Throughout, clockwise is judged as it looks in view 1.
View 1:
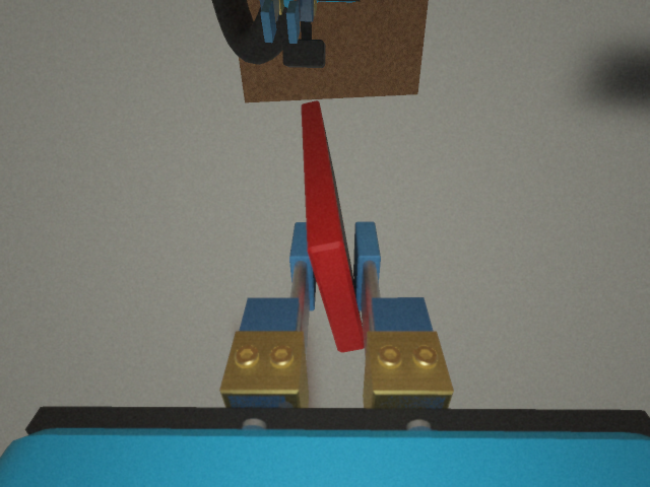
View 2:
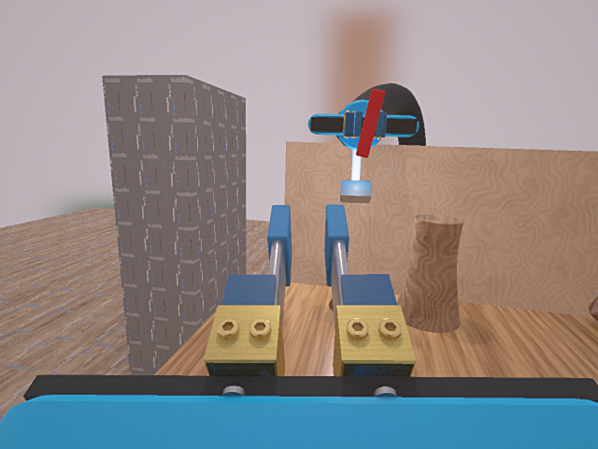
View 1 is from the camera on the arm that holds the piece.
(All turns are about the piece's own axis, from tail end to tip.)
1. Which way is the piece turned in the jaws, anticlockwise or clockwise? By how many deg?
Anticlockwise, 10°
